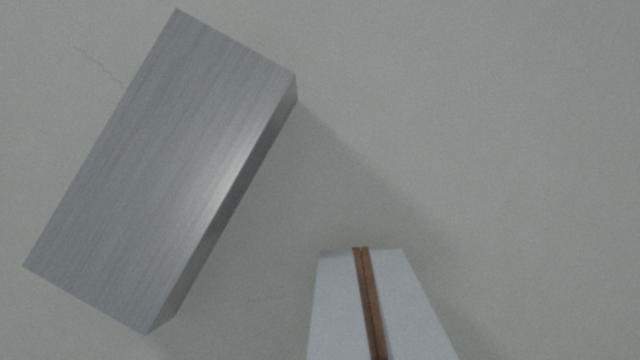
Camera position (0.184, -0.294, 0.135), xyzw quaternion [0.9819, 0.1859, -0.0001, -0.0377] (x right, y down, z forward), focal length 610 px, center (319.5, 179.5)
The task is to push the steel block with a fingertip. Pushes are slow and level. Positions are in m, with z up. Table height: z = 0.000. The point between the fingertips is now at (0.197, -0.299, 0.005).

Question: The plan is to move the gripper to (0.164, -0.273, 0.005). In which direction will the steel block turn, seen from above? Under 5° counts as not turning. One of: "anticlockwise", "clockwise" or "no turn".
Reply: anticlockwise
